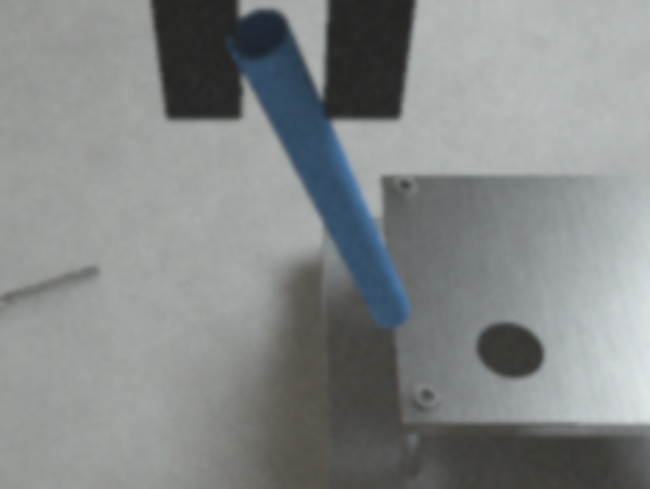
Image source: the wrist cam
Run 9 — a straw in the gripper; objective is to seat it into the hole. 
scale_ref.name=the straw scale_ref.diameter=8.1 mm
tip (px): (391, 310)
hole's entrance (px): (510, 349)
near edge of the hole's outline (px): (504, 377)
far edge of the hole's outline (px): (515, 323)
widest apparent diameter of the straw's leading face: 39 px
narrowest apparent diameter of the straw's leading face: 35 px
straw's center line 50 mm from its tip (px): (336, 195)
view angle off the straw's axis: 25 deg
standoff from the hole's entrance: 5.3 mm
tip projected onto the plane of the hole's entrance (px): (388, 325)
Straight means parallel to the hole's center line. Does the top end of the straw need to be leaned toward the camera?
No
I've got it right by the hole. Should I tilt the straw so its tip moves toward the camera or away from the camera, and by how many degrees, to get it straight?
Tip toward the camera, 17°
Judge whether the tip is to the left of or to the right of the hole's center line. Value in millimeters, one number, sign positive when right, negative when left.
-25.9
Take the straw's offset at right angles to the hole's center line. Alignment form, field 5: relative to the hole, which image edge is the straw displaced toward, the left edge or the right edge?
Left edge
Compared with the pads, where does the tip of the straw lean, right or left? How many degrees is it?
right, 16 deg
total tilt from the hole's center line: 21 deg
